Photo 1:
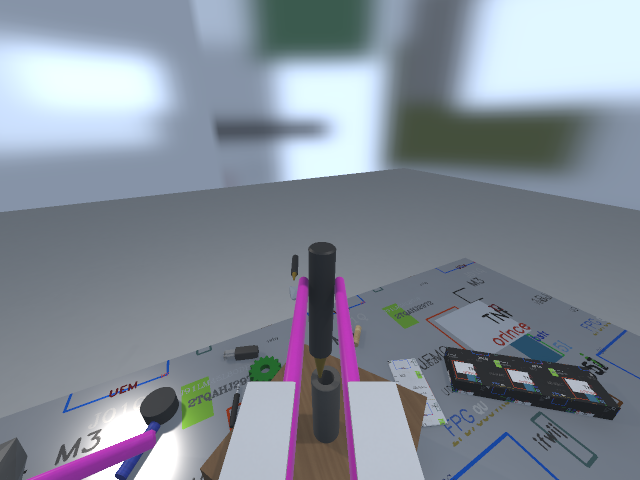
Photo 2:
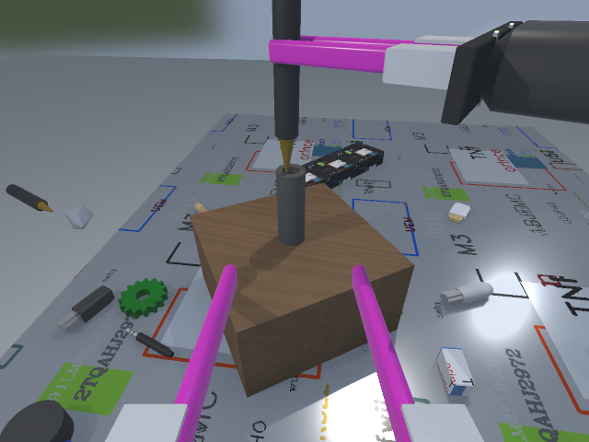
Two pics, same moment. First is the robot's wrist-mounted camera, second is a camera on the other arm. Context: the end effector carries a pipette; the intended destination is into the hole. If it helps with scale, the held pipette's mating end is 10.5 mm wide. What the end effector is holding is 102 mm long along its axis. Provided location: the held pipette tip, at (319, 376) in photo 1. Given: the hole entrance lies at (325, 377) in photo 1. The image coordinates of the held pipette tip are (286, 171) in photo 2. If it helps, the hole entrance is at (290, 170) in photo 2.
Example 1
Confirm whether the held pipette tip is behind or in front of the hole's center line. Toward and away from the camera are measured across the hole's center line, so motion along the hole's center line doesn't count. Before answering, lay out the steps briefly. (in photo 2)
Photo 2: lower end at (286, 171), hole at (290, 170)
Photo 1: lower end at (319, 376), hole at (325, 377)
Let g be the gap along the axis, d the offset away from photo 2's camera, and s the offset to the right in photo 2
s ≈ -2.8 mm
In photo 2 it looks -1.3 mm out along the axis: 0.89 g + 0.46 d = -1.3
In photo 1 it looks -4.1 mm across the axis (right is positive): 0.8 d + 0.6 s = -4.1
Solving: g = 0.1 mm, d = -3.0 mm
=> In front
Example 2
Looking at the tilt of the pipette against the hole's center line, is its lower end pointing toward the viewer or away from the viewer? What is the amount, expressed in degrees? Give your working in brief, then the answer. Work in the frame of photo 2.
Lower end at (286, 171)
50 mm back along its center line: (286, 97)
If it were straight, that would be at (285, 97)
The difference has a component of 0.6 px away from the viewer
At about 0.48 px/mm, that's 0.6 / 0.48 = 1.2 mm
Its back end leans asin(1.2 / 50) = 1° that way, so its lower end points toward the viewer
=> 1° toward
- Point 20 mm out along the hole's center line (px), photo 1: (325, 357)
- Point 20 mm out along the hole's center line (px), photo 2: (290, 142)
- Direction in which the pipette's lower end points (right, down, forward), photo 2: [-0.01, 0.83, 0.56]
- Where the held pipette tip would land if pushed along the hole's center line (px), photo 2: (286, 172)
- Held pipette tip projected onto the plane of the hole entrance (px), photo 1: (319, 376)
